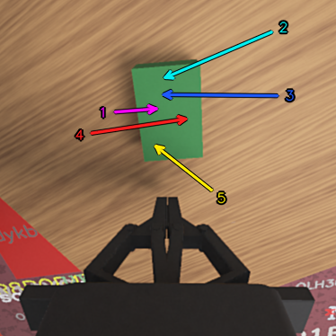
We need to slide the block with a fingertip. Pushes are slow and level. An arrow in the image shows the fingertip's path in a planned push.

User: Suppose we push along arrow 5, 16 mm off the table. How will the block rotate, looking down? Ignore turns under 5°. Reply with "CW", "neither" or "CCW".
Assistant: CW
